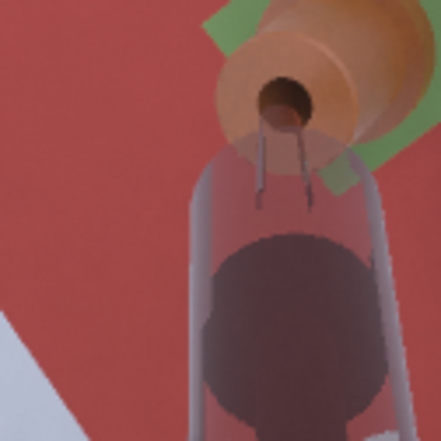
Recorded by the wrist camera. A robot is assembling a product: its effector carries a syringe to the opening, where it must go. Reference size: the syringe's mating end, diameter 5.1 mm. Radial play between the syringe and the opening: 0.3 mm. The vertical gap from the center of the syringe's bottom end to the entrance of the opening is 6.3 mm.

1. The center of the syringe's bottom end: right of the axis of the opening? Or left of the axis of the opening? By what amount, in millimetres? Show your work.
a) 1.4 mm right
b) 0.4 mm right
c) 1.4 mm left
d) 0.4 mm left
Tip at (279,124), opening at (284,105)
Gap along the axis ≈ 6.3 mm
Pushed straight in, it lands at (298,107)
Its miss has a component of 13.9 px right
Scale that way ≈ 9.79 px/mm
Offset = 13.9 / 9.79 = 1.4 mm
Final answer: a
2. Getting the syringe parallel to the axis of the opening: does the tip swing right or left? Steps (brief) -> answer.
Tip at (279,124)
50 mm back along its center line: (297,369)
If it were straight, that would be at (89,290)
The difference has a component of 195.8 px right
At about 12.17 px/mm, that's 195.8 / 12.17 = 16.1 mm
Its back end leans asin(16.1 / 50) = 19° that way, so its tip points left
Final answer: Right
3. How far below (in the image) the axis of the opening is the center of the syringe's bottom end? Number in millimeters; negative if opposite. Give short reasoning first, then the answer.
Tip at (279,124), opening at (284,105)
Gap along the axis ≈ 6.3 mm
Pushed straight in, it lands at (298,107)
Its miss has a component of 0.7 px down in the image
Scale that way ≈ 9.83 px/mm
Offset = 0.7 / 9.83 = 0.1 mm
Final answer: 0.1
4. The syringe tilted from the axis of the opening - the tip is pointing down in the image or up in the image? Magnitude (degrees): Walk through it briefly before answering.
Tip at (279,124)
50 mm back along its center line: (297,369)
If it were straight, that would be at (89,290)
The difference has a component of 69.0 px down in the image
At about 11.99 px/mm, that's 69.0 / 11.99 = 5.8 mm
Its back end leans asin(5.8 / 50) = 7° that way, so its tip points up in the image
Final answer: 7° up
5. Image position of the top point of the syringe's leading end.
(279,104)
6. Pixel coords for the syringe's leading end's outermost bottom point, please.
(279,143)
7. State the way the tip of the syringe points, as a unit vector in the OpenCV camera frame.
[0.00, -0.42, 0.91]
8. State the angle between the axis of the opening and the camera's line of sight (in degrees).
23
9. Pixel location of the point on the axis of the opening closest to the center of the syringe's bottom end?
(265,122)
